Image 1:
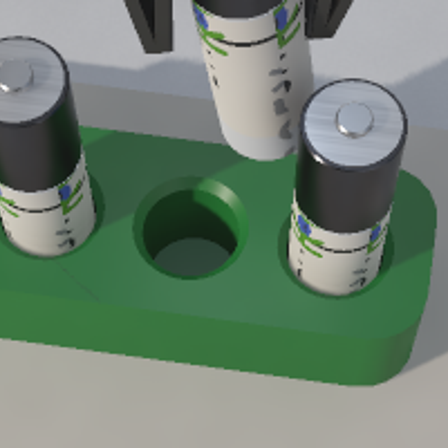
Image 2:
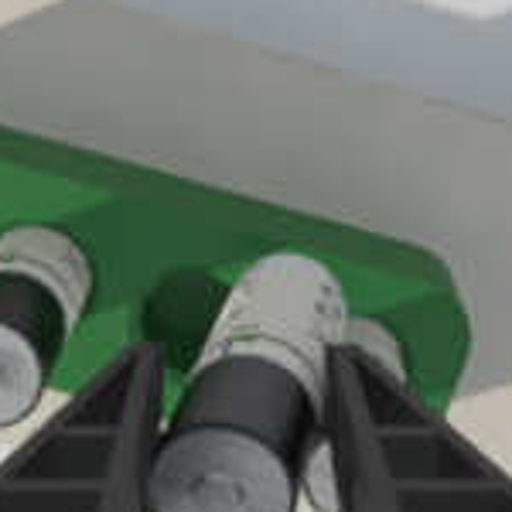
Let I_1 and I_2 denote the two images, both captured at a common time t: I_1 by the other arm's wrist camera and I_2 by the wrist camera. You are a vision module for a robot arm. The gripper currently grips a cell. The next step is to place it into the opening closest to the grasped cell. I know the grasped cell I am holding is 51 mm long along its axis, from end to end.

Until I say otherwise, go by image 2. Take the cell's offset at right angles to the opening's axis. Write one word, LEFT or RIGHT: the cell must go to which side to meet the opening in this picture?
LEFT

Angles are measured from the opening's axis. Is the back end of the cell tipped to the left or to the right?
left

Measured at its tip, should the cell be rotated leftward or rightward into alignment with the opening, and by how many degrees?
Leftward, 7.3°

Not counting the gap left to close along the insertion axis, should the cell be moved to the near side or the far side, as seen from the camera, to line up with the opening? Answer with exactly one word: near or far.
far

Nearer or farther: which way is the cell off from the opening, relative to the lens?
Nearer

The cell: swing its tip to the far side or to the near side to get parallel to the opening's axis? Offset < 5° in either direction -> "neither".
neither

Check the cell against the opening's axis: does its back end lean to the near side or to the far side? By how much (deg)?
far side, 1.4°
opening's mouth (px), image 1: (190, 227)
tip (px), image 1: (269, 118)
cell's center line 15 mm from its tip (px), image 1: (258, 58)
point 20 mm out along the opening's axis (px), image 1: (186, 156)
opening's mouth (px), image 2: (193, 327)
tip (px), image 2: (289, 308)
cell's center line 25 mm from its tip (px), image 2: (259, 386)
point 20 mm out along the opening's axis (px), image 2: (183, 383)
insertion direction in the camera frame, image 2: [0.04, -0.38, 0.92]
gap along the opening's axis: 15 mm
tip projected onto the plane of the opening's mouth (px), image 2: (288, 272)
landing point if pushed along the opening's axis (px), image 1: (266, 171)

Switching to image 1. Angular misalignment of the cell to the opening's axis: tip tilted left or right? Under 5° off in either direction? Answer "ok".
right

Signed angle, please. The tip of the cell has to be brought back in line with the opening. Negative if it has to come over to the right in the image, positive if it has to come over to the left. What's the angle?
7.3°
